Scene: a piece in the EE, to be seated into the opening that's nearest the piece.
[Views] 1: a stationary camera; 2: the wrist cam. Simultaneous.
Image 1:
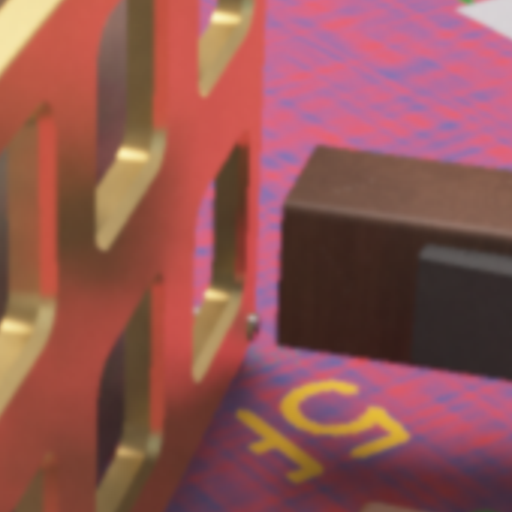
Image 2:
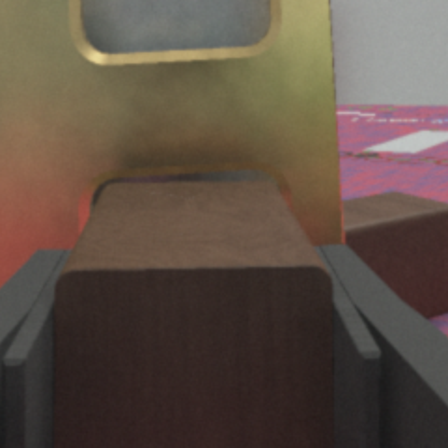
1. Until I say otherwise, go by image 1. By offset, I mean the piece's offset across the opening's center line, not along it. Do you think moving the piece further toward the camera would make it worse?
Yes

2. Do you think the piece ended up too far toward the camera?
Yes

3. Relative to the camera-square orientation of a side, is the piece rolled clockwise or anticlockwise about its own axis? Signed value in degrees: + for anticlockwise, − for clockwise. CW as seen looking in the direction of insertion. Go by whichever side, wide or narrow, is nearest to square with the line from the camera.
26

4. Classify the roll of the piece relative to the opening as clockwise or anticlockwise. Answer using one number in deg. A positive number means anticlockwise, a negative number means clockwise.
-3

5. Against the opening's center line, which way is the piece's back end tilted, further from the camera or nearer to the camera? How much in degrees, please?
0°

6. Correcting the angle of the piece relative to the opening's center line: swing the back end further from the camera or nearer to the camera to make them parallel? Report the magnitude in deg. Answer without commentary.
0°

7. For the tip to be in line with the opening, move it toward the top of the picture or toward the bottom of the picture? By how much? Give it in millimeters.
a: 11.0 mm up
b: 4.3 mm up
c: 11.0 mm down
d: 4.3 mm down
d
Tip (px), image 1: (296, 244)
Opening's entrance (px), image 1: (222, 254)
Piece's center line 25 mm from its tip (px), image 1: (416, 261)
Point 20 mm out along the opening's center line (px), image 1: (316, 268)
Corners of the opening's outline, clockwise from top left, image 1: (248, 128), (243, 292), (194, 383), (198, 212)
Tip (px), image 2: (190, 271)
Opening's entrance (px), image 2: (189, 273)
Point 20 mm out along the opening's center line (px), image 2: (189, 306)
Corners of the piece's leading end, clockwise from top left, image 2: (101, 183), (278, 180), (280, 360), (100, 364)
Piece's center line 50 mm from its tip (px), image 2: (194, 389)
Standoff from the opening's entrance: 15.6 mm
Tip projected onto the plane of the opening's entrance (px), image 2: (190, 249)
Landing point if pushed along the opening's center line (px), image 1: (223, 233)
